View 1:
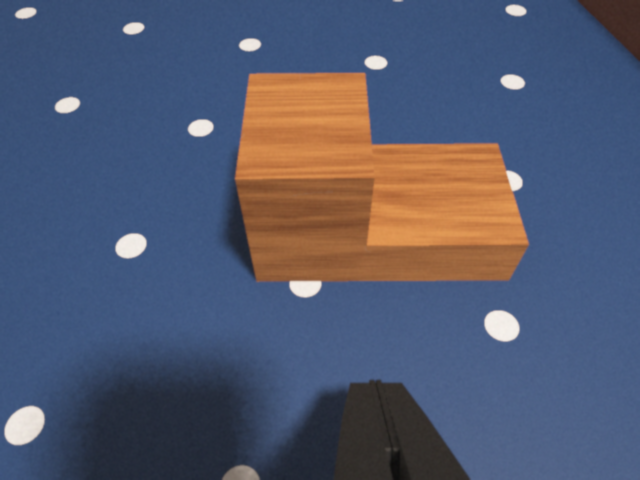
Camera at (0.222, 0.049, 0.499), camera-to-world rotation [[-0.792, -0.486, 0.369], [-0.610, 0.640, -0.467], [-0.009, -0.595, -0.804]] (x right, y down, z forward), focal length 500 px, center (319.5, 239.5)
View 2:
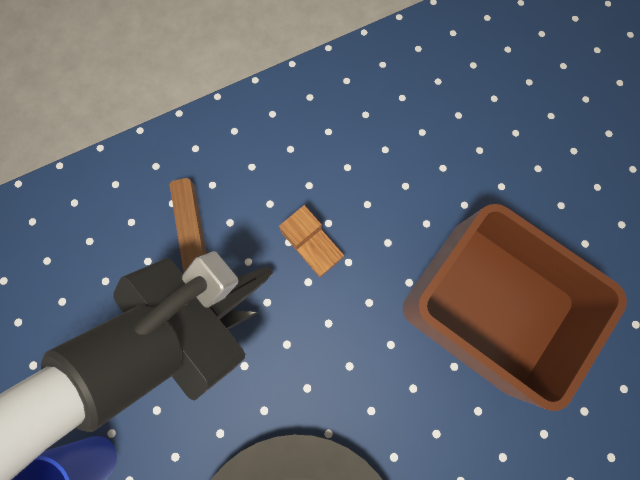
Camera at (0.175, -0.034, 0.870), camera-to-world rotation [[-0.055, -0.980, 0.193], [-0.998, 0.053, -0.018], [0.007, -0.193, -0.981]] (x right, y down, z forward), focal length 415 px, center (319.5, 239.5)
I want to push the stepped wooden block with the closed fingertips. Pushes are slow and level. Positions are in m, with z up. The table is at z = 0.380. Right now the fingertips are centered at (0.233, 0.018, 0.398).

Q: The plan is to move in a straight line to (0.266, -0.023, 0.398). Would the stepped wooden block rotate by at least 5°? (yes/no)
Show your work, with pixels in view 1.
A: The push goes from (374, 412) to (358, 208).
In view 1, it goes mostly up.
The center of mass is at (354, 192). Projected to the push's height, it's at (355, 188).
The push's line passes through the center of mass.
Pushing up, through the center of mass, slides it with almost no turn.
Answer: no
